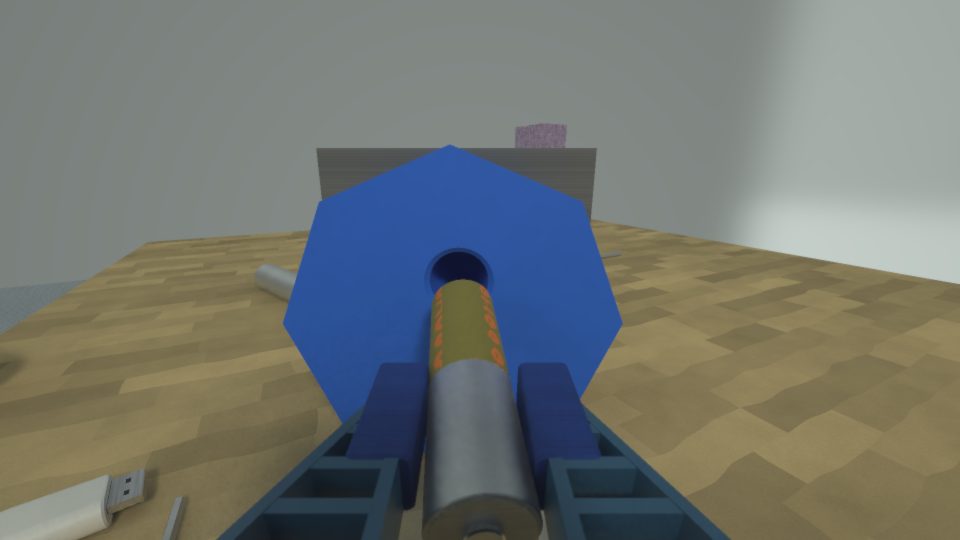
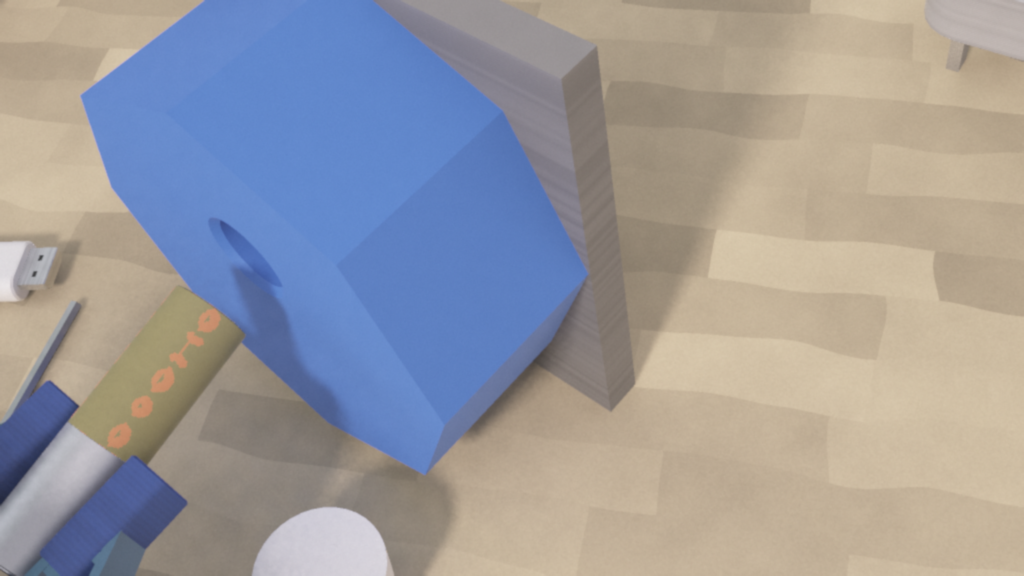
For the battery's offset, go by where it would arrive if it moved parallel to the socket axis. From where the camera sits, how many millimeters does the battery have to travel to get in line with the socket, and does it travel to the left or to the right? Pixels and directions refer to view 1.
1.8 mm, to the left

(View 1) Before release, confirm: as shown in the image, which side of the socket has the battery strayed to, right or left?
Right

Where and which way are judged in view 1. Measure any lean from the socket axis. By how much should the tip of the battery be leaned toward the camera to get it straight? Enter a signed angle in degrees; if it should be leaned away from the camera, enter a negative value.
-10°

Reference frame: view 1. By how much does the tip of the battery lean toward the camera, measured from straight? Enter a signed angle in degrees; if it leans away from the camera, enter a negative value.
10°

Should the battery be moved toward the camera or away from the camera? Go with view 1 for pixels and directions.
toward the camera

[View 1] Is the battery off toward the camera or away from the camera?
away from the camera

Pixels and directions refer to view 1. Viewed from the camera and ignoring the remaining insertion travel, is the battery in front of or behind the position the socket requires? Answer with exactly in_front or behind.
behind

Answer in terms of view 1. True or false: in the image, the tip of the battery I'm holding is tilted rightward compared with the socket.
False

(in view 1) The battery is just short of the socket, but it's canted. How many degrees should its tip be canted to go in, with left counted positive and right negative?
-5°
